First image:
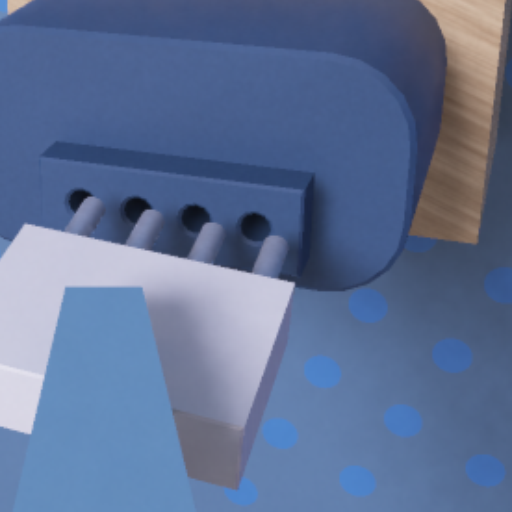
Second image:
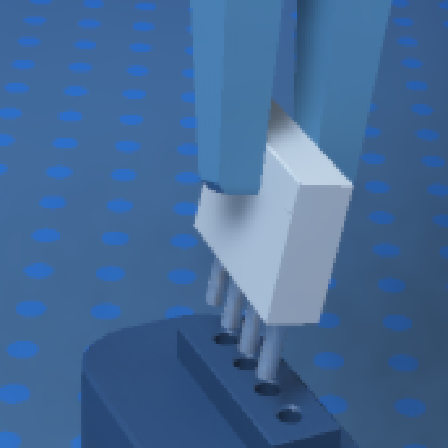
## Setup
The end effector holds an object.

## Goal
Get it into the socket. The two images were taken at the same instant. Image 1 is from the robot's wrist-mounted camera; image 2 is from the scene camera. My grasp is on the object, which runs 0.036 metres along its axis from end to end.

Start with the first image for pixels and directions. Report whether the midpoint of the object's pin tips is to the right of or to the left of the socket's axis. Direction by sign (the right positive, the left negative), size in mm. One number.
4

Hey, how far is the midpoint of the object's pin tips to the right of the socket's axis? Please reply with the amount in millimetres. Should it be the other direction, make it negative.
4

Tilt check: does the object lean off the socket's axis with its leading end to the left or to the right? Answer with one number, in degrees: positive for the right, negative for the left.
0

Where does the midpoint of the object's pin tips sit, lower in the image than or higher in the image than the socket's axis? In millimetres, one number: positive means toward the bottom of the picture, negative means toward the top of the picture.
-2

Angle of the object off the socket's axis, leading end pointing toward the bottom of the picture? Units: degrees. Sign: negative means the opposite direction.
-10

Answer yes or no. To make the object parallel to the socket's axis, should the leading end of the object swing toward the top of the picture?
no

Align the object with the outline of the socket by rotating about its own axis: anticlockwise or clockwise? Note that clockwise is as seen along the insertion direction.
anticlockwise

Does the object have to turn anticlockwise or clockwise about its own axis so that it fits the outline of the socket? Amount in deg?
5 degrees anticlockwise
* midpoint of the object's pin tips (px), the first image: (183, 226)
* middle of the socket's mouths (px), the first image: (165, 216)
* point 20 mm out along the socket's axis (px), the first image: (114, 284)
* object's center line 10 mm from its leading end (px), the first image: (159, 272)
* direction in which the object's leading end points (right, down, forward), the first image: [0.33, -0.52, 0.79]
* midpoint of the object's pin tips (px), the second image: (239, 337)
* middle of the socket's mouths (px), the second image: (256, 374)
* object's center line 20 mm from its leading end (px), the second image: (264, 229)
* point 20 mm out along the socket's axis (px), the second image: (263, 270)
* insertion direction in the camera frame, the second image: [-0.09, 0.87, 0.49]
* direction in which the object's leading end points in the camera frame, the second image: [-0.23, 0.89, 0.40]
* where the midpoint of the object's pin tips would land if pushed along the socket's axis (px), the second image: (237, 364)
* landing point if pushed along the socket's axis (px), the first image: (194, 209)
